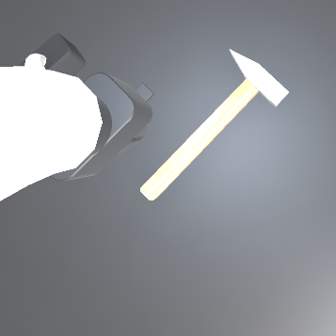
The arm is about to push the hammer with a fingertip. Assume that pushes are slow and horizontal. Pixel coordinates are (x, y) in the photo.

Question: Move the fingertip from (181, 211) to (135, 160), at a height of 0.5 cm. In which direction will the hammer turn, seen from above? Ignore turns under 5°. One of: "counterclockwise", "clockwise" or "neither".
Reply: clockwise
